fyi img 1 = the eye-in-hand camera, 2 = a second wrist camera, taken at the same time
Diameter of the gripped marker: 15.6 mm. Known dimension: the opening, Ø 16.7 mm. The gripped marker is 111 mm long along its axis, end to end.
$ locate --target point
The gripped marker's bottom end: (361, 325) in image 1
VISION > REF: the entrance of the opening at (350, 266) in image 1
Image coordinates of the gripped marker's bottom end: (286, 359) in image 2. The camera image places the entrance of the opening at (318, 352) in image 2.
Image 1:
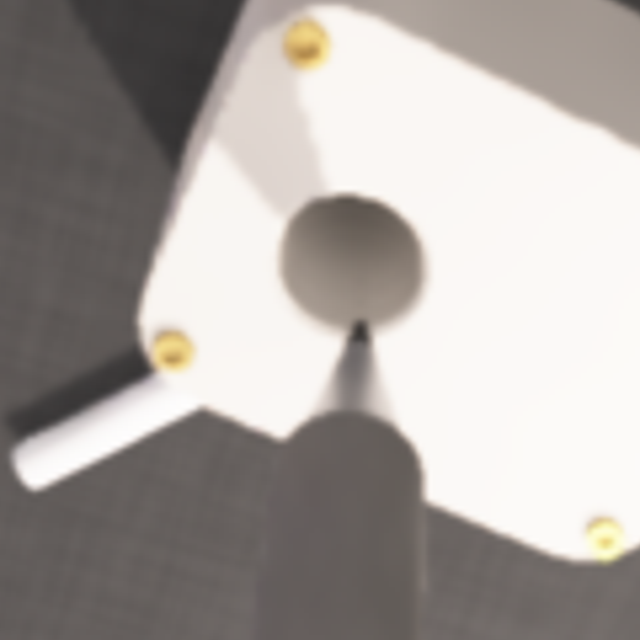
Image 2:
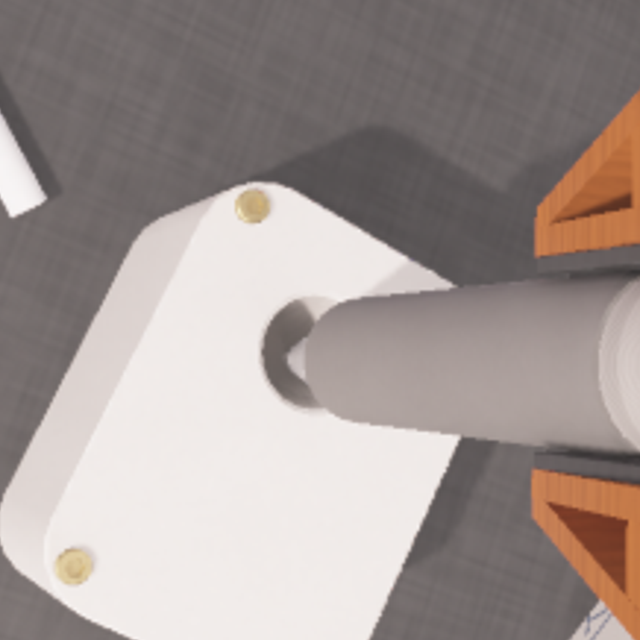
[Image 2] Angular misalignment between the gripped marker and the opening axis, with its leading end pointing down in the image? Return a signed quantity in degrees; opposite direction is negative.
-1
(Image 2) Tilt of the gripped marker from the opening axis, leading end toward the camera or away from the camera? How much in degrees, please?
Away, 1°
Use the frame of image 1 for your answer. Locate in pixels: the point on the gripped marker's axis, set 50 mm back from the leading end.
(339, 591)
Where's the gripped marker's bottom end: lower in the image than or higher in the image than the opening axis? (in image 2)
Lower
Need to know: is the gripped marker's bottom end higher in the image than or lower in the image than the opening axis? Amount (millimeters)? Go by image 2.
Lower, 0.8 mm
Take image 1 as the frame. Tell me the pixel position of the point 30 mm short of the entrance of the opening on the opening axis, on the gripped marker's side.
(330, 404)
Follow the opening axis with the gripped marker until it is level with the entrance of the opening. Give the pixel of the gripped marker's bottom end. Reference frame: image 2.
(280, 359)
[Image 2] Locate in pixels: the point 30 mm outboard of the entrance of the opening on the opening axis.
(401, 347)
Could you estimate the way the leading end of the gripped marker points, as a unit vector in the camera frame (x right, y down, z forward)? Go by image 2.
[-0.38, -0.01, 0.93]
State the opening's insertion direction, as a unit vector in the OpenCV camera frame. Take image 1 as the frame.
[0.00, -0.66, 0.75]
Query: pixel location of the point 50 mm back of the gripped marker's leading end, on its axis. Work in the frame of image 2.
(427, 361)
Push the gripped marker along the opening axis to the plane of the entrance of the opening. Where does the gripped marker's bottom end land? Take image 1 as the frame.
(362, 314)
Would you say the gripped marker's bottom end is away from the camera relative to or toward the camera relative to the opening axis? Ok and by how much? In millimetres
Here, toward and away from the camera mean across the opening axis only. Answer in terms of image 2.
Toward, 5.9 mm
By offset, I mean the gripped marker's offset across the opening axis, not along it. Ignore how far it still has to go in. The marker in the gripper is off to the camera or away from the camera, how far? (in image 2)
To the camera, 5.9 mm.
